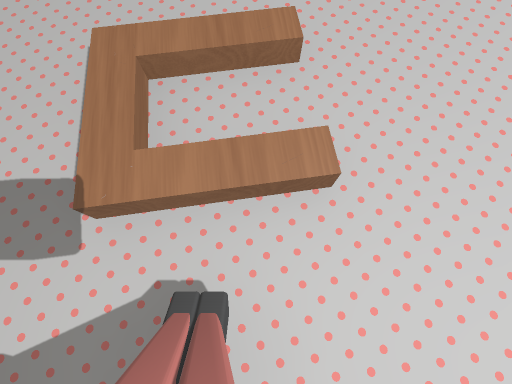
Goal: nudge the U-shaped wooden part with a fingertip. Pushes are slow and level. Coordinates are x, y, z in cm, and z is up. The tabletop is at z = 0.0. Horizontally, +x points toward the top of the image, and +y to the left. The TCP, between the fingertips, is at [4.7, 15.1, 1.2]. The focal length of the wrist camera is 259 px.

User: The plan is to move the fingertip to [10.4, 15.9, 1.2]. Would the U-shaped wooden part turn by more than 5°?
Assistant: No.
